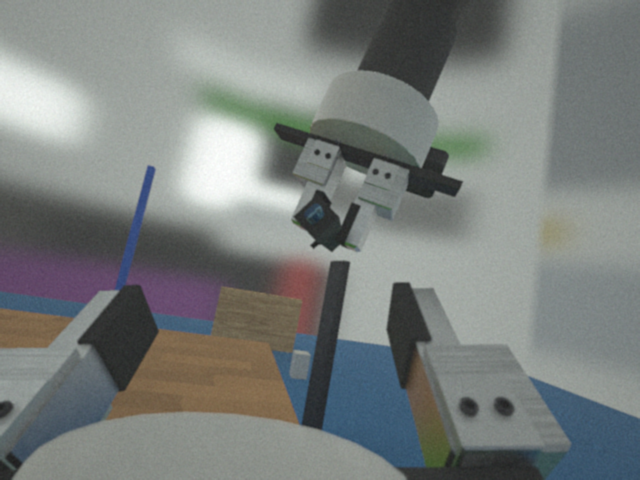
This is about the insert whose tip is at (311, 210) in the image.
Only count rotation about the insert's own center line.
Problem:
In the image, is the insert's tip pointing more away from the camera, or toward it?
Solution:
Toward

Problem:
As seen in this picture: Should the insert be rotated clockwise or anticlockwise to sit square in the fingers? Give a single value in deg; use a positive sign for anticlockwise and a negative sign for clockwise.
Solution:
22.8

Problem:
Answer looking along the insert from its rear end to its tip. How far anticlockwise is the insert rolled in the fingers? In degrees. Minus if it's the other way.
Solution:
22.8
